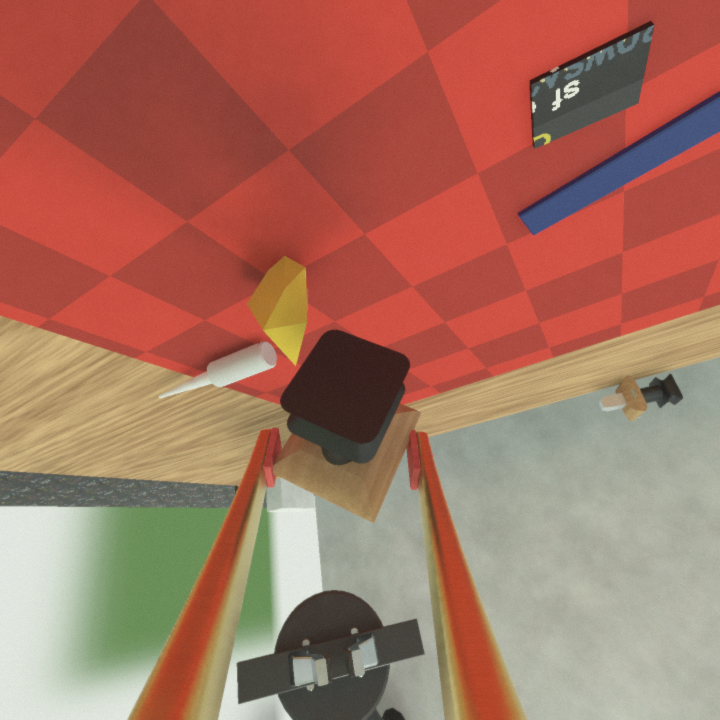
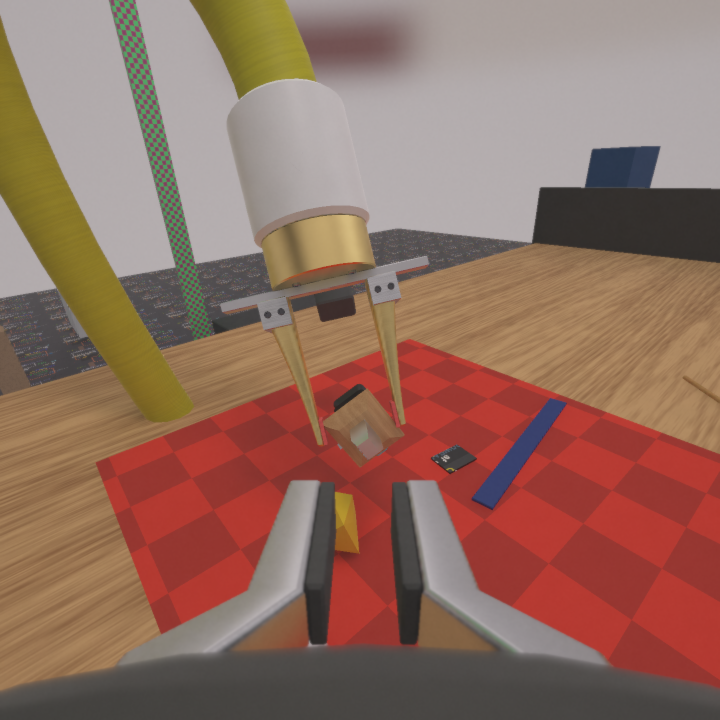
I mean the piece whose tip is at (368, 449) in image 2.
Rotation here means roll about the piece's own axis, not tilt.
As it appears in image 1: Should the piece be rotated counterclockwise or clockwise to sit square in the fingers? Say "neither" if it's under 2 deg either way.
Counterclockwise
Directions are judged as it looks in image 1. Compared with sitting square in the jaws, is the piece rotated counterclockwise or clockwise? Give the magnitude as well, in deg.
25 deg clockwise
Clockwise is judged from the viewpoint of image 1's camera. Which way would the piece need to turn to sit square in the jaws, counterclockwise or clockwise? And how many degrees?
25 deg counterclockwise
